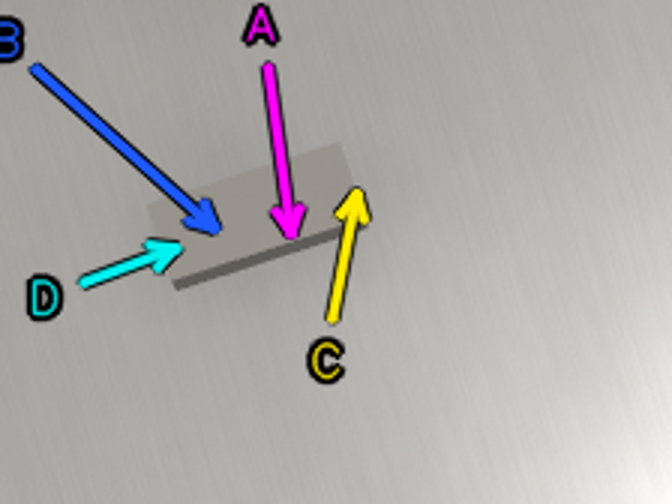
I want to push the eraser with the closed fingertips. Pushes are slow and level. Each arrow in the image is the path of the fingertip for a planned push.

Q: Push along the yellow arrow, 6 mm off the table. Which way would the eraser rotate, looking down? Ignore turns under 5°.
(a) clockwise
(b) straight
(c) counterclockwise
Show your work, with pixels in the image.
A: The push goes from (332, 318) to (356, 193).
In the image, it goes mostly up.
The center of mass is at (257, 216).
The push's line passes right of the center of mass.
Pushing up, right of the center of mass, turns it counterclockwise.
Answer: c
